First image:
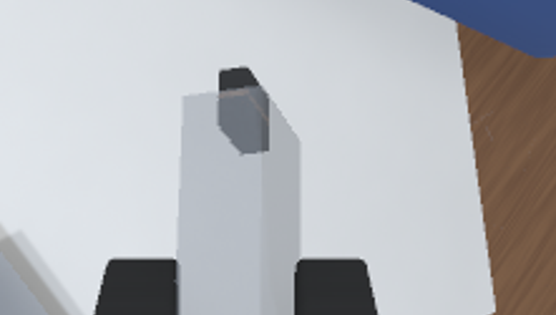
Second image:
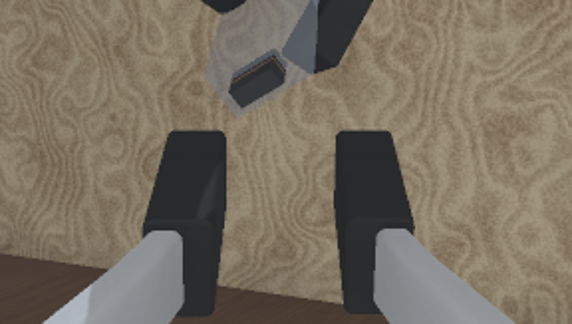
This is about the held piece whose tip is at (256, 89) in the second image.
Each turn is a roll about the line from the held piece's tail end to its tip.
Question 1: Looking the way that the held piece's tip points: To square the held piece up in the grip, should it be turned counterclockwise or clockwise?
Clockwise

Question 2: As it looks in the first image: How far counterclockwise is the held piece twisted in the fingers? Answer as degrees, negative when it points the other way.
19

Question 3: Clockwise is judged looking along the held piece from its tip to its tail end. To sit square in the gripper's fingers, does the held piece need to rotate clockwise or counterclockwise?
Counterclockwise

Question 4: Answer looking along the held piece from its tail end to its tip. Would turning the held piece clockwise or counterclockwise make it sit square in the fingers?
Clockwise
